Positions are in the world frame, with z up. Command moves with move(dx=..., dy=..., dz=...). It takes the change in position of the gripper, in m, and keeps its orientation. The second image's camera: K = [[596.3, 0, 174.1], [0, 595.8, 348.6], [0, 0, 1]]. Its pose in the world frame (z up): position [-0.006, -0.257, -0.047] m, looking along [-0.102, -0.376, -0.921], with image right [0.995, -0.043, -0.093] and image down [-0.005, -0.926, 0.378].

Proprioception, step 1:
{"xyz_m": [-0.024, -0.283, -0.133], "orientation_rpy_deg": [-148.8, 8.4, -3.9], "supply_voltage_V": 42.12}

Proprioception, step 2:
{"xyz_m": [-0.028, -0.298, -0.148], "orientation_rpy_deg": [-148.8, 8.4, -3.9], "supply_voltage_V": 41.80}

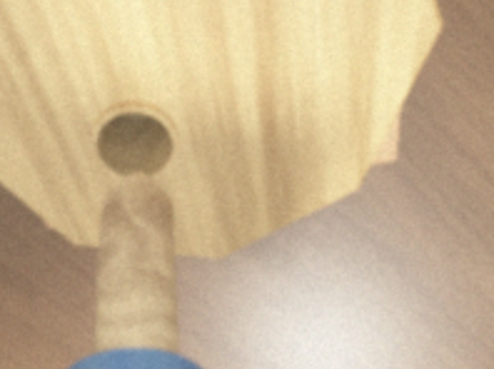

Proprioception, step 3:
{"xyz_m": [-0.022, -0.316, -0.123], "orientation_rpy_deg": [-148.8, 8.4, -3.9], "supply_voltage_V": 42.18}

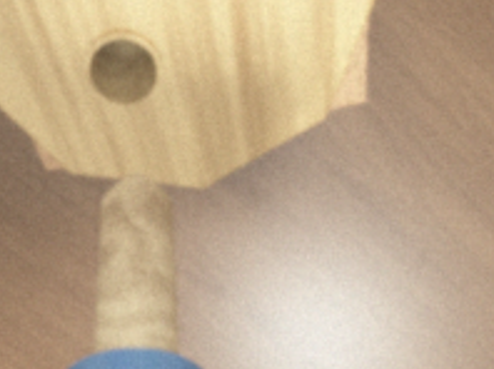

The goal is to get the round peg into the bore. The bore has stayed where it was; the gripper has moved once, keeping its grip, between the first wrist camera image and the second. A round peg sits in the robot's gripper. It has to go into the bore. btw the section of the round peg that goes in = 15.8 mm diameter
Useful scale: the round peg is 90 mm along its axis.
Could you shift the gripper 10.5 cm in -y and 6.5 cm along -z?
move(dx=0.000, dy=-0.105, dz=-0.065)
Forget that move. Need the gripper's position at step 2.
[-0.028, -0.298, -0.148]
